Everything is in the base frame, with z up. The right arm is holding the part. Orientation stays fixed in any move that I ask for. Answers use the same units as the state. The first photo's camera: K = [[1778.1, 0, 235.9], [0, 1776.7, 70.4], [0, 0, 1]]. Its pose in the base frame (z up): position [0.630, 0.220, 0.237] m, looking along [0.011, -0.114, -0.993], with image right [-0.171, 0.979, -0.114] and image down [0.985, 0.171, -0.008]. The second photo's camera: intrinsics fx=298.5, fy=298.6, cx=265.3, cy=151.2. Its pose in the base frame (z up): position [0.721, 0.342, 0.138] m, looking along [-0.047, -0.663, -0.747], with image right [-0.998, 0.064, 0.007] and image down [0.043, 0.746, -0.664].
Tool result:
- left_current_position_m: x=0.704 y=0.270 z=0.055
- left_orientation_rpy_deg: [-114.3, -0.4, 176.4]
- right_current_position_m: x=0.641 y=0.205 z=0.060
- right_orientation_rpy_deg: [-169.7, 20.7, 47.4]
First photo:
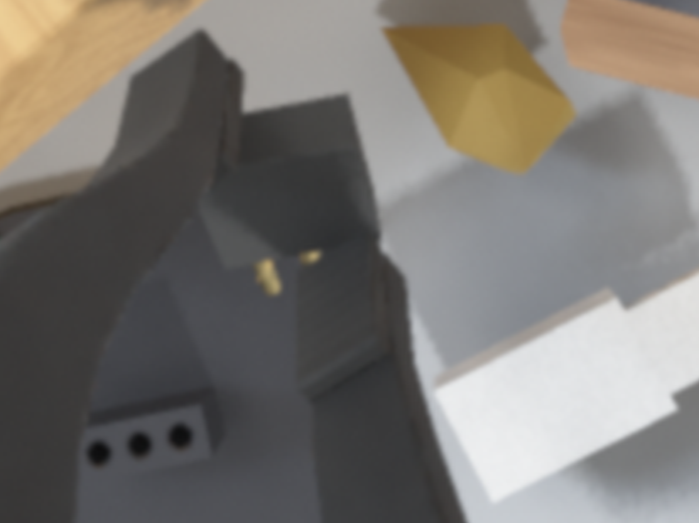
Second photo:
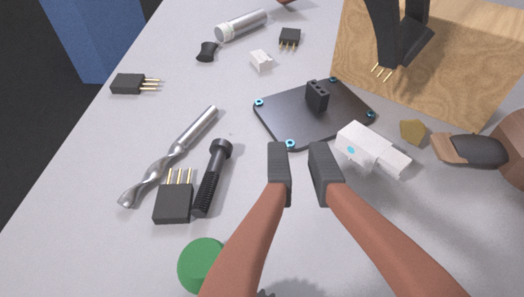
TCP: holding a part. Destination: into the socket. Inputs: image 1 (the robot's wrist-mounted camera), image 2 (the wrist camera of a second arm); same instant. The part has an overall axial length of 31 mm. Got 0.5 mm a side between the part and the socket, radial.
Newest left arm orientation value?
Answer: [-114.3, -0.4, 176.4]

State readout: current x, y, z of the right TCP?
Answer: x=0.641 y=0.205 z=0.060

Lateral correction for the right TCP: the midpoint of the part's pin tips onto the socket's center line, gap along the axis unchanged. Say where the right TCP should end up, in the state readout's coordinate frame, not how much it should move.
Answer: x=0.667 y=0.186 z=0.060
